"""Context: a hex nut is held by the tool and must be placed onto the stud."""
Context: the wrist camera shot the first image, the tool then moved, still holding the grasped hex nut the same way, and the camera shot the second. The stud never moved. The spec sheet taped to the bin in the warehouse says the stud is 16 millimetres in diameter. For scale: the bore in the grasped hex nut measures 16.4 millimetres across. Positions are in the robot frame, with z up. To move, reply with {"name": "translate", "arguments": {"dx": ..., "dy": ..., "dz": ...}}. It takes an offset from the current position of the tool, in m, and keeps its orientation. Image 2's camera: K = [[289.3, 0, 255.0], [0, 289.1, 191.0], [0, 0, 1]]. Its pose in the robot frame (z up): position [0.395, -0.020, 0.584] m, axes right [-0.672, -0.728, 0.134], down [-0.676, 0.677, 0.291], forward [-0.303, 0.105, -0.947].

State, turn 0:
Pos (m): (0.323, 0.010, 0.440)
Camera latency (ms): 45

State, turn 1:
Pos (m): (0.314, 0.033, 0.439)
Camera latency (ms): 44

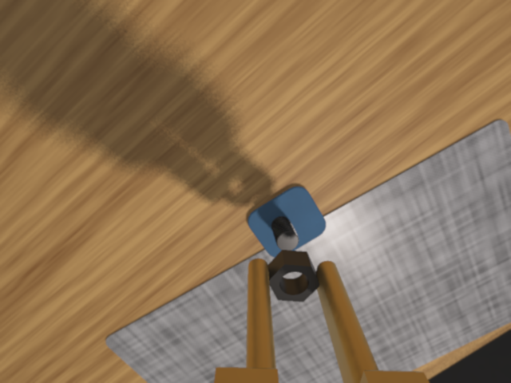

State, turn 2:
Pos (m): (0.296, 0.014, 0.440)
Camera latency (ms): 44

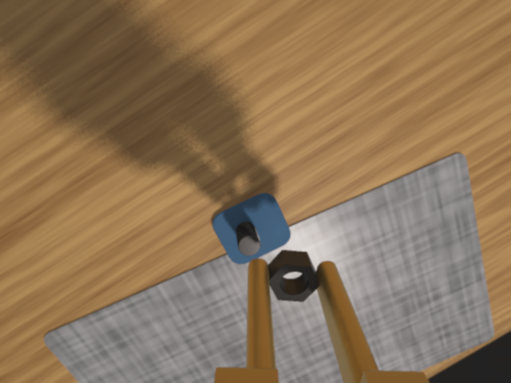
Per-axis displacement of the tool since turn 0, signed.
(-0.027, 0.004, 0.000)
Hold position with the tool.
{"name": "translate", "arguments": {"dx": 0.000, "dy": 0.000, "dz": 0.000}}
